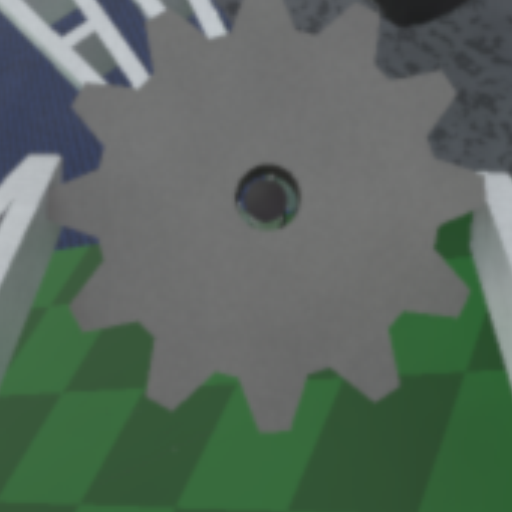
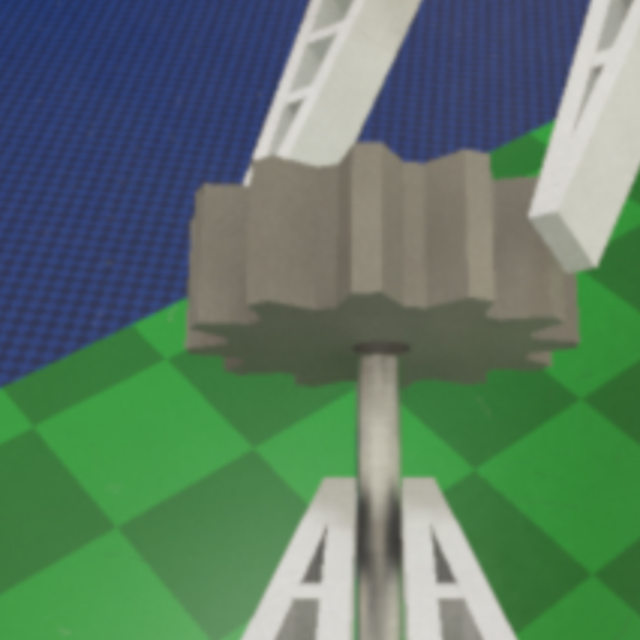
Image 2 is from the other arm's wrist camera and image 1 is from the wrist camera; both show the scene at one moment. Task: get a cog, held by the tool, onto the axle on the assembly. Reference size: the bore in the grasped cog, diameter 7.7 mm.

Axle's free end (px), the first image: [266, 200]
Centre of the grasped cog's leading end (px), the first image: [267, 205]
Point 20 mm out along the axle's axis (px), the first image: [266, 190]
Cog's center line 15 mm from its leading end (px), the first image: [267, 198]
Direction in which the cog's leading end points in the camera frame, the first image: [-0.03, 0.26, 0.96]
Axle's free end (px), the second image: [378, 360]
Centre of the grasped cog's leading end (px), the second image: [381, 348]
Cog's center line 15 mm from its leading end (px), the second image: [381, 240]
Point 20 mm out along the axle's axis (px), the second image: [378, 216]
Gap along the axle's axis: 1.8 mm
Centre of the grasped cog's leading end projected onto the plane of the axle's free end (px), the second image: [381, 361]
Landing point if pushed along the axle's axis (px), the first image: [267, 206]
